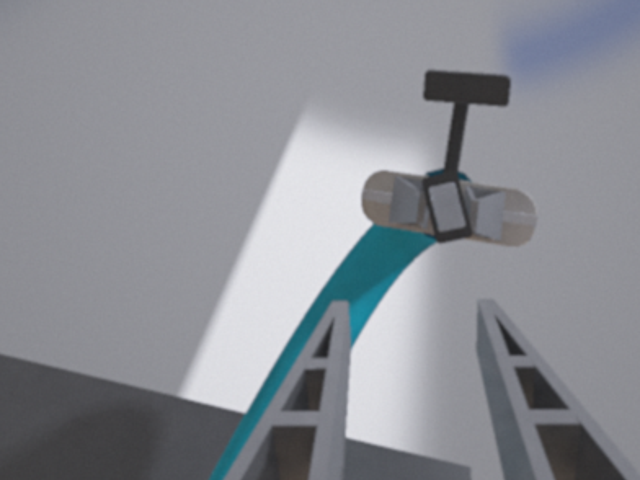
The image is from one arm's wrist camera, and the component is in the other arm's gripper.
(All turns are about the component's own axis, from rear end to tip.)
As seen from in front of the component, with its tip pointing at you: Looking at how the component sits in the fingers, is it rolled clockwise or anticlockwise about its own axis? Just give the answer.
Anticlockwise
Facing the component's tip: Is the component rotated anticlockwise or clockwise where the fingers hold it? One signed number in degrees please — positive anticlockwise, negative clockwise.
+21
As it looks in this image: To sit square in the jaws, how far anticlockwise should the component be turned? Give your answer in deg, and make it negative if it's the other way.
-21
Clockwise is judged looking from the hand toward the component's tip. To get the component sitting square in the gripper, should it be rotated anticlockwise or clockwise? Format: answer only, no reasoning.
Anticlockwise
